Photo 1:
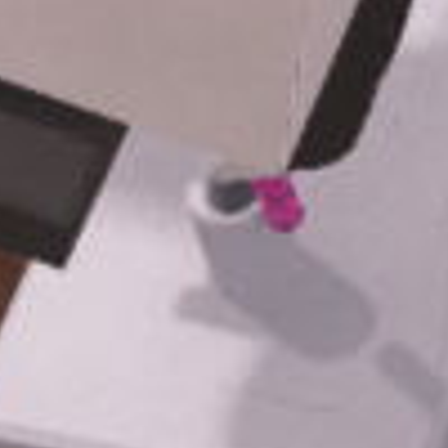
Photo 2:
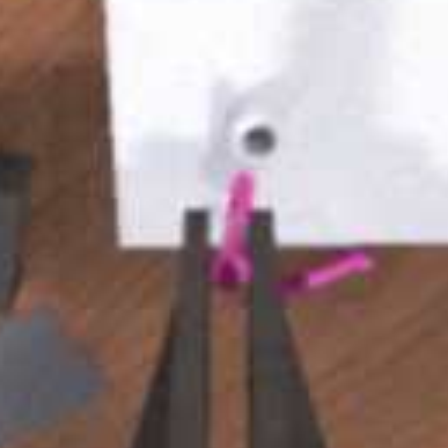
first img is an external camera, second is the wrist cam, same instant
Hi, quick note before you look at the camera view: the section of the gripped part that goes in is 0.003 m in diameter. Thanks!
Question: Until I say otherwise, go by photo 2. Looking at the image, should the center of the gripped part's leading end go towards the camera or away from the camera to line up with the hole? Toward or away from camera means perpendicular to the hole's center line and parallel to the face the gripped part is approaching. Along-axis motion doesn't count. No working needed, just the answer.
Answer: towards

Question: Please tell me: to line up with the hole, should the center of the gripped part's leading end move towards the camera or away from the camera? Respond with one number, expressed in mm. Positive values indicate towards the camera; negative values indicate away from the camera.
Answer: 5.3

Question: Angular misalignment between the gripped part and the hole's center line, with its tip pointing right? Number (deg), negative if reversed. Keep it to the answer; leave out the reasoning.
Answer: 5

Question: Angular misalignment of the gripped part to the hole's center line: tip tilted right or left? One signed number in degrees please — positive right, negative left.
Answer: 5

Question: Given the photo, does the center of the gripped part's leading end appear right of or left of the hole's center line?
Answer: left

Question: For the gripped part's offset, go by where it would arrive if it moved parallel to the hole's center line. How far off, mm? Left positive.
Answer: 2.0 mm
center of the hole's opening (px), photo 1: [231, 190]
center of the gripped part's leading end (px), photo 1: [286, 217]
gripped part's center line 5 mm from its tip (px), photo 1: [272, 184]
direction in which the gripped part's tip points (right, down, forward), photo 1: [0.24, 0.56, 0.79]
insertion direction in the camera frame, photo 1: [0.21, 0.62, 0.75]
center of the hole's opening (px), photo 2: [258, 142]
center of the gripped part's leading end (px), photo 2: [244, 182]
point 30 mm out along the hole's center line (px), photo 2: [265, 241]
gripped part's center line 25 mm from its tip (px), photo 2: [229, 268]
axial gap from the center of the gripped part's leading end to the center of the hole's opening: 0.3 mm
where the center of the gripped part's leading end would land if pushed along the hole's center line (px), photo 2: [244, 182]
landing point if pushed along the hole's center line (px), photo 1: [287, 219]
